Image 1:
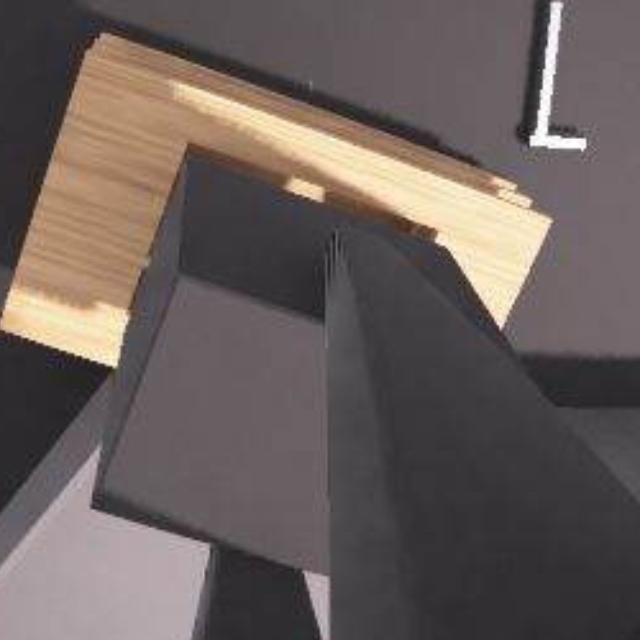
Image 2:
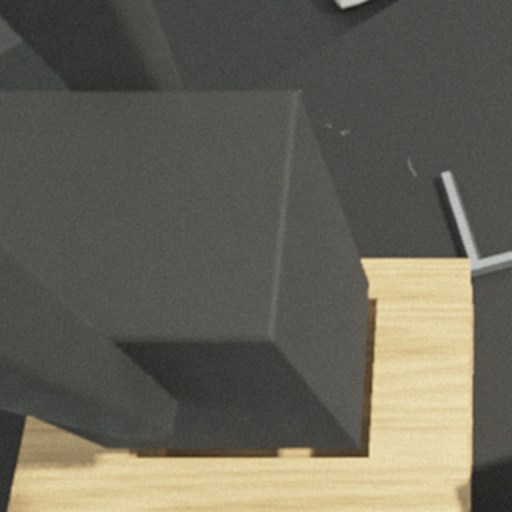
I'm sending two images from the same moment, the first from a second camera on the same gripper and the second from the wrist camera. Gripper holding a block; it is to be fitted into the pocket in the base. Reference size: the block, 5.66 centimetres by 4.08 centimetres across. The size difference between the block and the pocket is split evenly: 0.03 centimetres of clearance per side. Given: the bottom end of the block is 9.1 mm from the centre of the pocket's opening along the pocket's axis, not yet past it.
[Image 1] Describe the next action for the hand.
It's lined up and straight, so guide it straight in.

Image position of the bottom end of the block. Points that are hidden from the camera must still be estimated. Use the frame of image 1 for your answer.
(284, 290)

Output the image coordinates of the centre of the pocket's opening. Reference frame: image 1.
(282, 273)

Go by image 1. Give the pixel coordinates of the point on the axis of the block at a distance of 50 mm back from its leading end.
(305, 404)

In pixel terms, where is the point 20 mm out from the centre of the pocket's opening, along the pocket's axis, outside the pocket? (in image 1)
(289, 309)

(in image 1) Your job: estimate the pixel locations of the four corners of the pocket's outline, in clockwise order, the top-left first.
(188, 141), (439, 230), (365, 393), (125, 315)

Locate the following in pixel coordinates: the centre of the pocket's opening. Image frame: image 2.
(257, 375)

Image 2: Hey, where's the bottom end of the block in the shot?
(244, 363)

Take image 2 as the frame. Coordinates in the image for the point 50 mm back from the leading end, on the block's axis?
(142, 261)

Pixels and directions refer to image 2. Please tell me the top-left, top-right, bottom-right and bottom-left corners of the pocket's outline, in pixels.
(152, 297), (377, 297), (369, 458), (127, 458)

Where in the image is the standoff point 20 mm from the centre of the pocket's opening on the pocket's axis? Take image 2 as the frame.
(228, 345)

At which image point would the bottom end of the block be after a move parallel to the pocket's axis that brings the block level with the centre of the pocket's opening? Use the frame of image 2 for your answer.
(256, 376)

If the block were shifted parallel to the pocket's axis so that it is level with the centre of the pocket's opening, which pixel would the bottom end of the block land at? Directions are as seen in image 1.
(281, 274)

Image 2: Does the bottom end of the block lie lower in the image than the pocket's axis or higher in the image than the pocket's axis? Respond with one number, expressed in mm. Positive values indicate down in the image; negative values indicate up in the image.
+0.2
